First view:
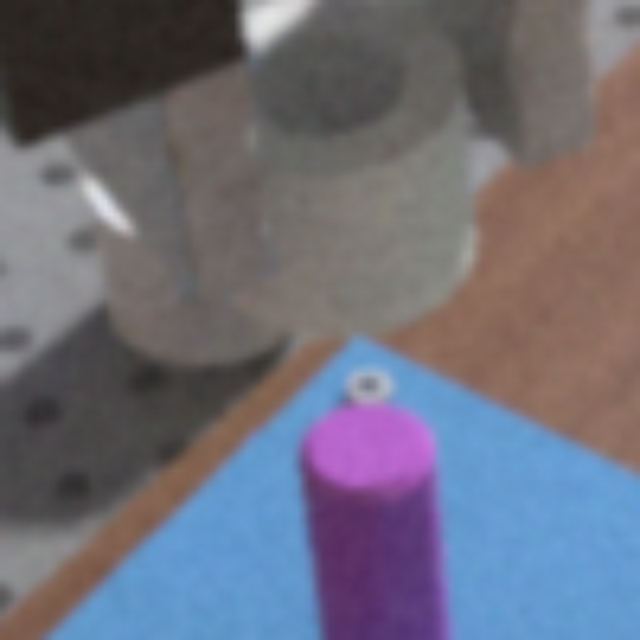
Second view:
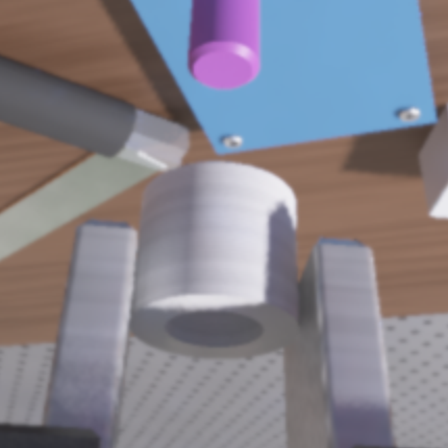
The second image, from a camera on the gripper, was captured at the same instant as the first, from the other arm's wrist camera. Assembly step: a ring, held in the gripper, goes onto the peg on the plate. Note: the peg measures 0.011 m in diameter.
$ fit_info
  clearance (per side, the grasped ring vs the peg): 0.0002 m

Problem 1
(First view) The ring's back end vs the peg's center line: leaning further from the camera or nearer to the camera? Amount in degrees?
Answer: 0°
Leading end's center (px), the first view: (344, 247)
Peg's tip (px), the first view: (365, 444)
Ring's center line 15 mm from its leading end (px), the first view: (328, 100)
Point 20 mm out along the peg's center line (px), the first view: (345, 266)
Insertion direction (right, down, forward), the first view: [-0.02, 0.69, 0.73]
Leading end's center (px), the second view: (218, 201)
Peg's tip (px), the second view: (223, 70)
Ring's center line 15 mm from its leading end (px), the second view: (214, 315)
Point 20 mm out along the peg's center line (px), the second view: (218, 187)
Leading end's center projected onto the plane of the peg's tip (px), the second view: (223, 71)
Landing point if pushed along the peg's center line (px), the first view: (365, 444)
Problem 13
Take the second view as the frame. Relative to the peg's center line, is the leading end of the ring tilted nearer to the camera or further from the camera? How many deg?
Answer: 0°
